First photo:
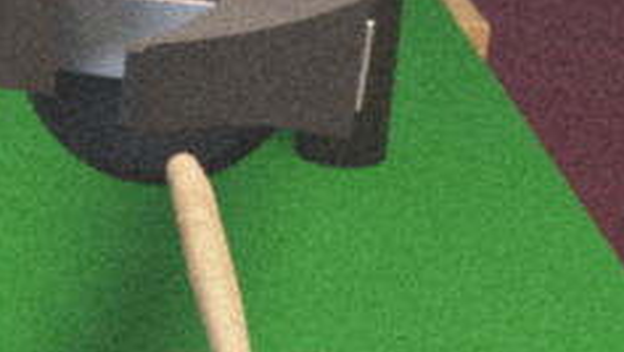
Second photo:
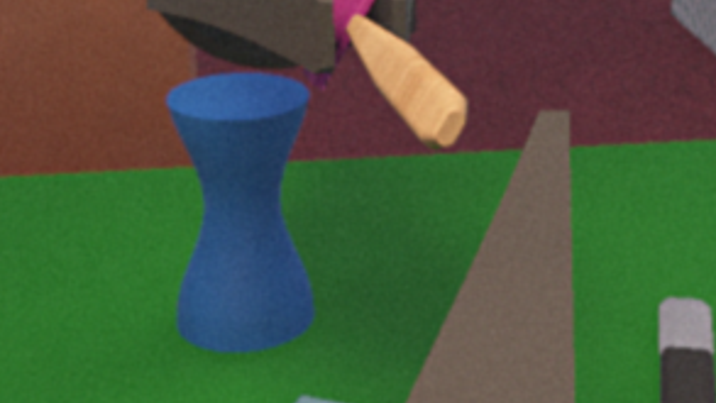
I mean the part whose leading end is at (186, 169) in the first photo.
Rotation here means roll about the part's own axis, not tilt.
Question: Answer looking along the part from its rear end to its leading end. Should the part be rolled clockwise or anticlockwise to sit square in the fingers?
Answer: clockwise
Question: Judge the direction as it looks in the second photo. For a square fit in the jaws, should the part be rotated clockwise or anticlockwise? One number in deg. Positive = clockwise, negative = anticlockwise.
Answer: -31.5
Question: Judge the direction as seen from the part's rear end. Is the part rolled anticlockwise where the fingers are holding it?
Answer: yes
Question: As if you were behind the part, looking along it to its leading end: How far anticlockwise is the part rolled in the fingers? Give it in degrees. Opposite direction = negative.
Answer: 31.5
